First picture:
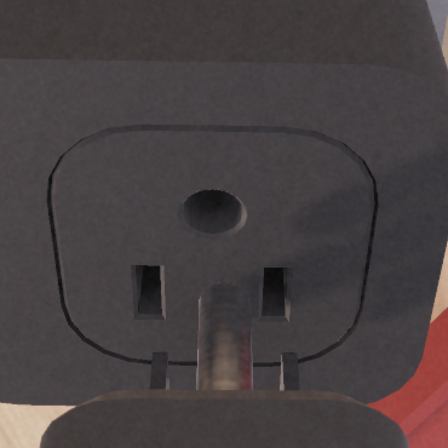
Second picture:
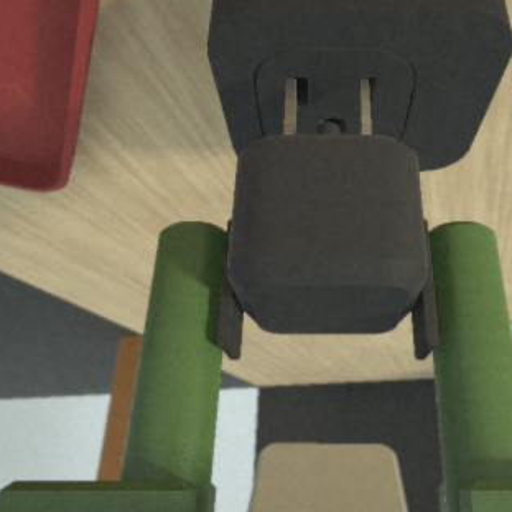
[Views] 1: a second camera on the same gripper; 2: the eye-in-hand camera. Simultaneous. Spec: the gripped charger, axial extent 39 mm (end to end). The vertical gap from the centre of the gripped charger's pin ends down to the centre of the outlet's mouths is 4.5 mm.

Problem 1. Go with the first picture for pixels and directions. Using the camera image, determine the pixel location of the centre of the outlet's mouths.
(212, 258)
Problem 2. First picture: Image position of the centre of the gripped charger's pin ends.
(224, 336)
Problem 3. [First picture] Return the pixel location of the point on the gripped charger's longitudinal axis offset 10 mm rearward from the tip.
(224, 427)
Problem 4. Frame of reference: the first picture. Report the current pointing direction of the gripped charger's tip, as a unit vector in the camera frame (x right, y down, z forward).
[0.01, -0.60, 0.80]
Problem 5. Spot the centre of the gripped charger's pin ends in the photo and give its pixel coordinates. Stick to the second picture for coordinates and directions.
(327, 108)
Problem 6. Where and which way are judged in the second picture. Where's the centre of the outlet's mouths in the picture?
(333, 109)
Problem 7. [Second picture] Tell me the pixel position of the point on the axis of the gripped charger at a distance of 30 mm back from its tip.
(327, 257)
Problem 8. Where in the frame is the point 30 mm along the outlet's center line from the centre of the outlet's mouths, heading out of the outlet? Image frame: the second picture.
(336, 246)
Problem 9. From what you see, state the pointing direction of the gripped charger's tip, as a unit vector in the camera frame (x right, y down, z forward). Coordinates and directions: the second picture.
[0.00, -0.90, 0.44]
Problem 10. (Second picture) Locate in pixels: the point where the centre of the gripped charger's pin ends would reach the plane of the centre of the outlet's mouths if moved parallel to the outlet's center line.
(327, 89)
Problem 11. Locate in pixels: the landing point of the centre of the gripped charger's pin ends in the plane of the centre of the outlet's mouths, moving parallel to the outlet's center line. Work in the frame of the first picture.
(225, 300)
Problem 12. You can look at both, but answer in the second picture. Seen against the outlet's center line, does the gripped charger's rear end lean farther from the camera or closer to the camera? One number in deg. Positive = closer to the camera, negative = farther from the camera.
0
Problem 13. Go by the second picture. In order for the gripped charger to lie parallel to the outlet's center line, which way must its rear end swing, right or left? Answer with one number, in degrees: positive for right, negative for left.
0
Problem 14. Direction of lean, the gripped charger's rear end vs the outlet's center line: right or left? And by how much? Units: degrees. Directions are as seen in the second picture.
0 degrees
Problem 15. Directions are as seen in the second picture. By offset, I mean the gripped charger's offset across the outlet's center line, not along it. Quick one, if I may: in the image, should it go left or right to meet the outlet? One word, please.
right
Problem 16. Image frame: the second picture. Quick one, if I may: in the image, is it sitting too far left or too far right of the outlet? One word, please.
left
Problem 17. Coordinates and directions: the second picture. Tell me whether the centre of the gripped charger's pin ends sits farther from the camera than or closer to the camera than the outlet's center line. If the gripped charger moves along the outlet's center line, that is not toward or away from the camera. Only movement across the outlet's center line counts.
Closer
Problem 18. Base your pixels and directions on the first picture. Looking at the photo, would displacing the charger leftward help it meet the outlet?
Yes
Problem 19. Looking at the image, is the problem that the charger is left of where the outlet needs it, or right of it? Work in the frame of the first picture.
It's right of it.
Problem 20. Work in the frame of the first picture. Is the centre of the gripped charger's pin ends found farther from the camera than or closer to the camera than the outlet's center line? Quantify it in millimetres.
Farther, 6.0 mm
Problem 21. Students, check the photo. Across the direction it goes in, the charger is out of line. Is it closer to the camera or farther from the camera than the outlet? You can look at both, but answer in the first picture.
Farther
